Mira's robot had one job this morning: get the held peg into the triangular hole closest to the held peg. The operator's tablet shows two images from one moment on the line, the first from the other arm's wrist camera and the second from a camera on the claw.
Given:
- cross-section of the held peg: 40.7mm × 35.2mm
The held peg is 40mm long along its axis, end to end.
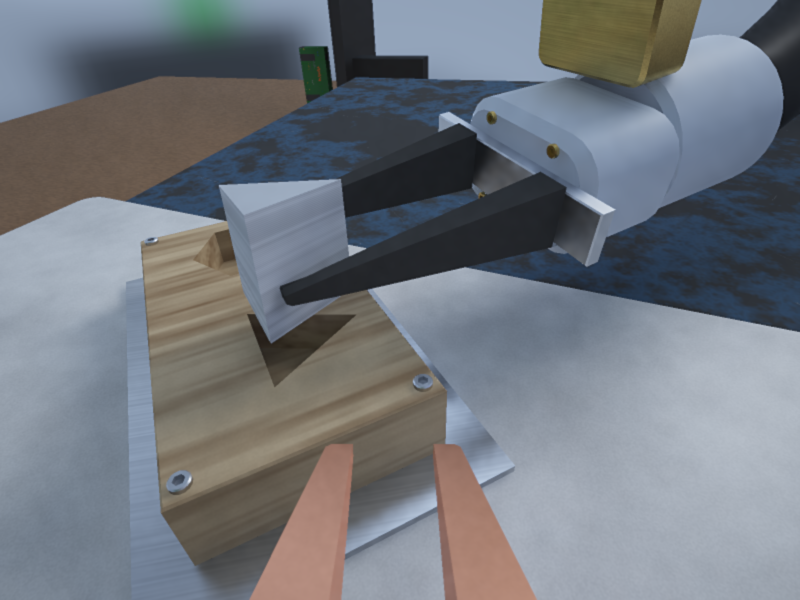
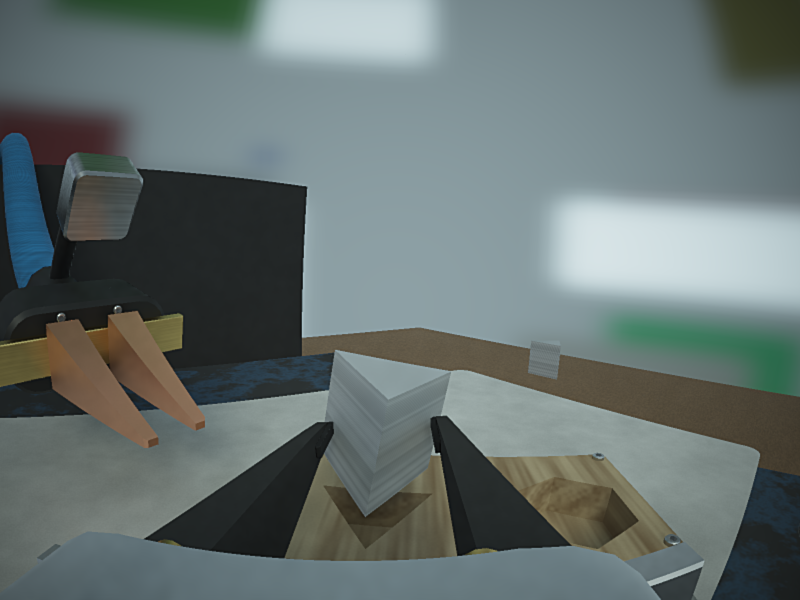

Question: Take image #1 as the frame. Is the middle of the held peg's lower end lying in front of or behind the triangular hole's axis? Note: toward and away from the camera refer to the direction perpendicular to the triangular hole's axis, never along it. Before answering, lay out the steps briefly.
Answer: Image #1: leading end at [289, 305], triangular hole at [293, 335]
Image #2: leading end at [371, 476], triangular hole at [373, 507]
Let g be the gap along the axis, d the offset away from image #1's camera, and s the offset to the right in image #1
s ≈ 1.1 mm
In image #1 it looks 10.3 mm out along the axis: 0.77 g + 0.63 d = 10.3
In image #2 it looks -1.0 mm across the axis (right is positive): 0.97 d - 0.23 s = -1.0
Solving: g = 14.0 mm, d = -0.8 mm
Final answer: In front
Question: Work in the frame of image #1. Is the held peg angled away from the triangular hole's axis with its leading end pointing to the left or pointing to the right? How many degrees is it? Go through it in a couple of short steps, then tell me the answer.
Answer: Leading end at [289, 305]
30 mm back along its center line: [274, 221]
If it were straight, that would be at [272, 227]
The difference has a component of 3.5 px to the right
At about 3.31 px/mm, that's 3.5 / 3.31 = 1.1 mm
Its top leans asin(1.1 / 30) = 2° that way, so its leading end points to the left
Final answer: Left, 2°
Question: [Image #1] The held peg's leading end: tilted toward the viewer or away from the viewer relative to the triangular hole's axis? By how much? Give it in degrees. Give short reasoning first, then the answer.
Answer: Leading end at [289, 305]
30 mm back along its center line: [274, 221]
If it were straight, that would be at [272, 227]
The difference has a component of 6.4 px away from the viewer
At about 1.43 px/mm, that's 6.4 / 1.43 = 4.5 mm
Its top leans asin(4.5 / 30) = 9° that way, so its leading end points toward the viewer
Final answer: Toward, 9°
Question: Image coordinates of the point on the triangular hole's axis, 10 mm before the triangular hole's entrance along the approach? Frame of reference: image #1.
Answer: [288, 314]
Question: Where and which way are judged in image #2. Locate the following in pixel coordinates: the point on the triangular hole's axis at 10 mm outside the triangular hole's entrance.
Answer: [374, 484]
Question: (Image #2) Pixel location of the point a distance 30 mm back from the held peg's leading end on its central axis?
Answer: [386, 399]
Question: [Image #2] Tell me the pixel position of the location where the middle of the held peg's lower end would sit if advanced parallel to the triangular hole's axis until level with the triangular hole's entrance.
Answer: [370, 508]
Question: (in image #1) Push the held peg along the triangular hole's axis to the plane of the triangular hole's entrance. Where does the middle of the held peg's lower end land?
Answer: [296, 336]
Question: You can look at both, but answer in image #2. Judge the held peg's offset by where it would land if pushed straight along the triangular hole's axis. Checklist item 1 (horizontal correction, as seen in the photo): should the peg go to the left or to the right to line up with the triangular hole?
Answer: Right
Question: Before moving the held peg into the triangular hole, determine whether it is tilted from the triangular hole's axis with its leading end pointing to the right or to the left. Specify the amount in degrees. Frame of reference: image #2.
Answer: Left, 8°
